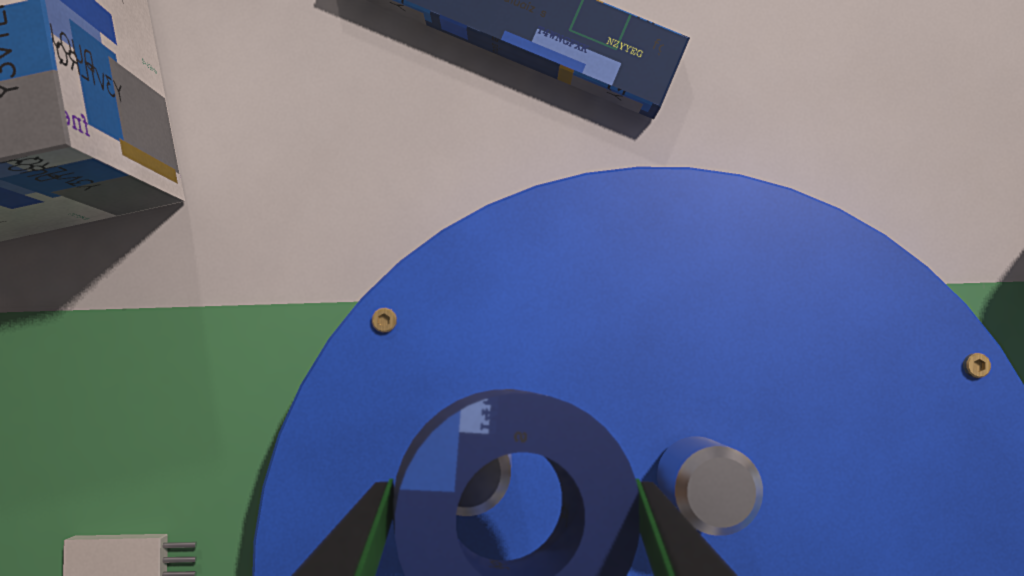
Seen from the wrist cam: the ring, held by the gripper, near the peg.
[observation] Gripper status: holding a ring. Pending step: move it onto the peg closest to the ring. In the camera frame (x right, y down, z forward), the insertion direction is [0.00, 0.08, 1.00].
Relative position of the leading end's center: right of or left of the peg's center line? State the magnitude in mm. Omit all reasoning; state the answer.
Right, 7.7 mm

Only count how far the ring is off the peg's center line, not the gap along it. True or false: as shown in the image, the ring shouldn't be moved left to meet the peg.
False

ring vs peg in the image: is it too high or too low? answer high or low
low

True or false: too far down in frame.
True

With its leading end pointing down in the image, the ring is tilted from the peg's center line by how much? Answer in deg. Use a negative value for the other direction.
0

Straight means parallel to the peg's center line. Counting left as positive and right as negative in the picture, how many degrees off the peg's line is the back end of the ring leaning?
-10°

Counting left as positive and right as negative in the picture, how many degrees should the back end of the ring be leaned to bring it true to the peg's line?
10°
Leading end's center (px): x=504, y=500
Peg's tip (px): x=466, y=472
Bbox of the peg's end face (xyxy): [432, 437, 500, 507]
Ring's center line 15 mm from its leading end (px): x=520, y=518
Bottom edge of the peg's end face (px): x=466, y=507
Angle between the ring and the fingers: 19°

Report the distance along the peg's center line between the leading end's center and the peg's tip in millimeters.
Unclear when looking along the axis: about 14 to 30 mm. A look from the side would help.
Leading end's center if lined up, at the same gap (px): x=460, y=486
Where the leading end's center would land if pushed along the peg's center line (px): x=505, y=485
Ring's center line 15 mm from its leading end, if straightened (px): x=503, y=518
